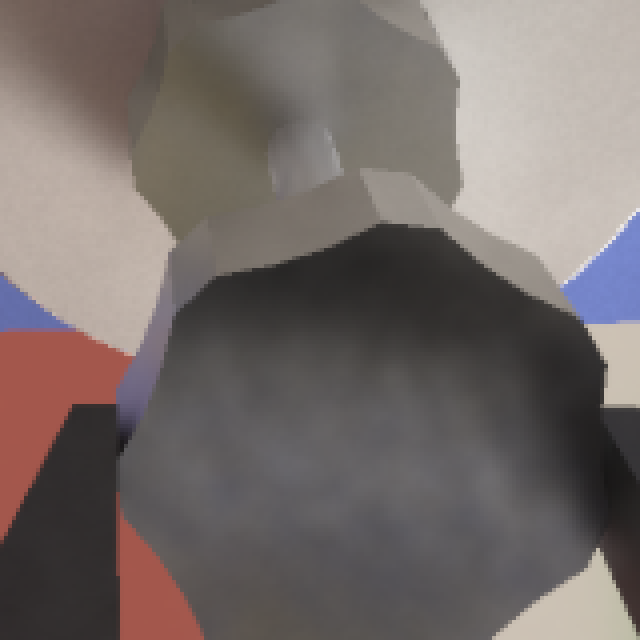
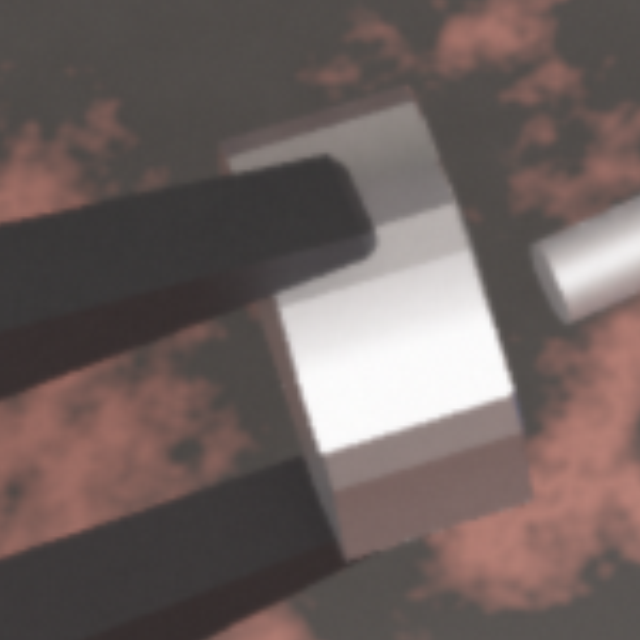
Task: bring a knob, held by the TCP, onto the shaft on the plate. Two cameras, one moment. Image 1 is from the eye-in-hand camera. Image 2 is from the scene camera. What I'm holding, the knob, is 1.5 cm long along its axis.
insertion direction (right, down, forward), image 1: [0.00, -0.49, 0.87]

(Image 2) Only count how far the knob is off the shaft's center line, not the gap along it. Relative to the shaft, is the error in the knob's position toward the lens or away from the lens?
Away from the lens

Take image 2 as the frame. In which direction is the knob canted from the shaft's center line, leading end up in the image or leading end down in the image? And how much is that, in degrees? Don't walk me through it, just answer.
7 deg down

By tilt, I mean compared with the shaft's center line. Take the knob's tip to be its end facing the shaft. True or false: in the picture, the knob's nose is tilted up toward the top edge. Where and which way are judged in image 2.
False
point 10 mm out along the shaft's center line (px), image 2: [428, 337]

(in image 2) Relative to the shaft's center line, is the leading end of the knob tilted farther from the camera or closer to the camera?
closer
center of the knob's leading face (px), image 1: [345, 390]
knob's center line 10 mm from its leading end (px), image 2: [340, 330]
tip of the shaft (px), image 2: [550, 283]
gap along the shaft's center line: 5.0 mm
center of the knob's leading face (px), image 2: [468, 290]
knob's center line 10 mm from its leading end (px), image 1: [360, 440]
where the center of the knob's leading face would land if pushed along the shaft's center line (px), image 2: [528, 263]
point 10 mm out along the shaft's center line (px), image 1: [384, 474]
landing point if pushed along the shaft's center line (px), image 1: [337, 357]

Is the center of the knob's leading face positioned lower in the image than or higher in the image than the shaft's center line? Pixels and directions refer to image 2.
higher

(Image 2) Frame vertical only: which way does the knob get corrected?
Toward the bottom
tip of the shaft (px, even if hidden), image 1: [366, 405]
